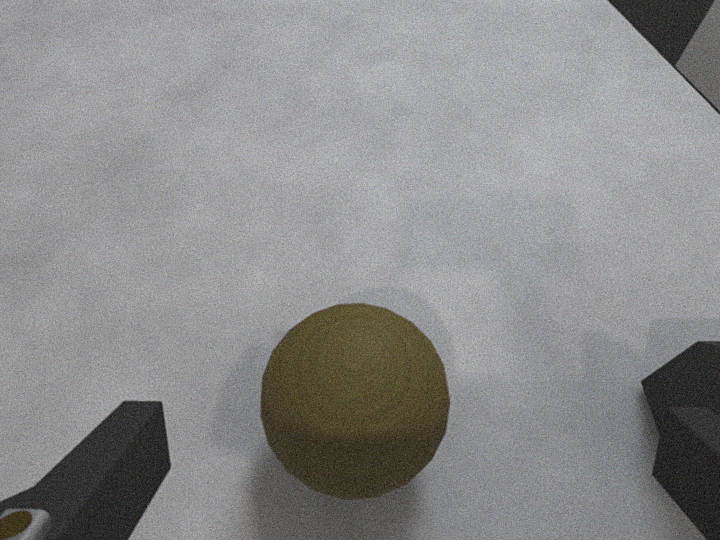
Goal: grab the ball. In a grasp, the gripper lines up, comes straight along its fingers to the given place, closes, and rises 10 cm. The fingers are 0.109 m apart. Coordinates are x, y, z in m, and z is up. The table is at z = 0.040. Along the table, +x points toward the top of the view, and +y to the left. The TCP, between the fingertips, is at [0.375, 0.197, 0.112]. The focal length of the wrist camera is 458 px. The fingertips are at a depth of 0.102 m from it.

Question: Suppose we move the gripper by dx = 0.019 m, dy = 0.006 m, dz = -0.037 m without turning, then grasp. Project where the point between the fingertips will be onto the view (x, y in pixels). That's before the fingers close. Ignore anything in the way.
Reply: [377, 406]

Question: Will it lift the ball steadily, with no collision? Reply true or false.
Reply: true

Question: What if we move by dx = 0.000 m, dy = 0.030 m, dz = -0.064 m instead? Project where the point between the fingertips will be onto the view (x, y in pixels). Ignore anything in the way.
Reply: [305, 485]

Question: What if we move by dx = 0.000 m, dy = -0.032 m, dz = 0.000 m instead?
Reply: [553, 438]
